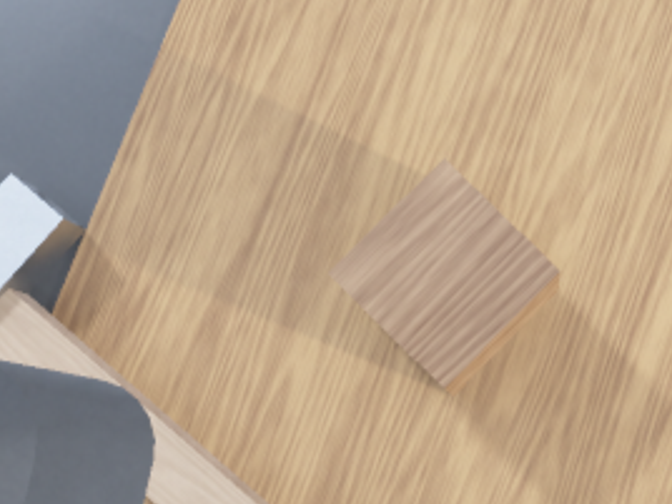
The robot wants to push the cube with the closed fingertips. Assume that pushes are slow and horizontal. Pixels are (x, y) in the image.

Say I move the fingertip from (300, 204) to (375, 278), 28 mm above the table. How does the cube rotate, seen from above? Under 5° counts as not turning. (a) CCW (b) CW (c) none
a
